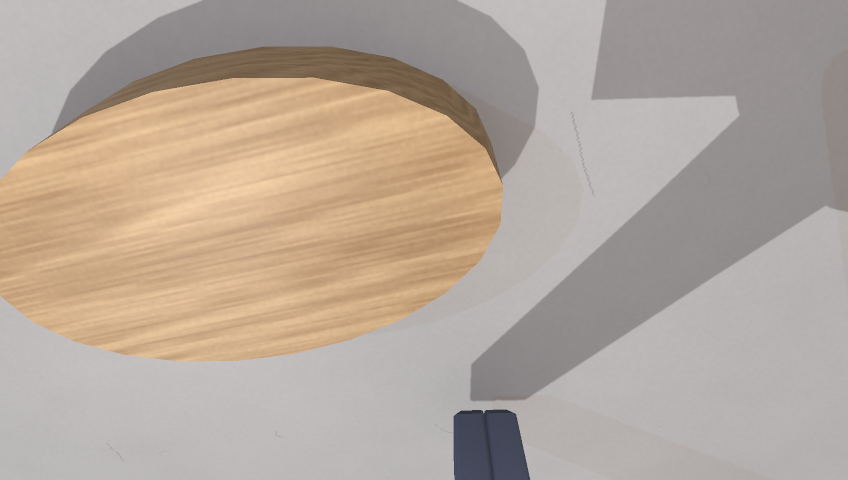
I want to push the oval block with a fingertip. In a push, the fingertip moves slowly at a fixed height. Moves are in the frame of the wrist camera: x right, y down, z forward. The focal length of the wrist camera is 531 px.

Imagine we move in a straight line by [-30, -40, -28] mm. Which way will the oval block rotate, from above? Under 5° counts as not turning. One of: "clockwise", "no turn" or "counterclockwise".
counterclockwise

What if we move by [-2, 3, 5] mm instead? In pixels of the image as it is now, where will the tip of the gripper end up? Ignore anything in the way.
[472, 432]
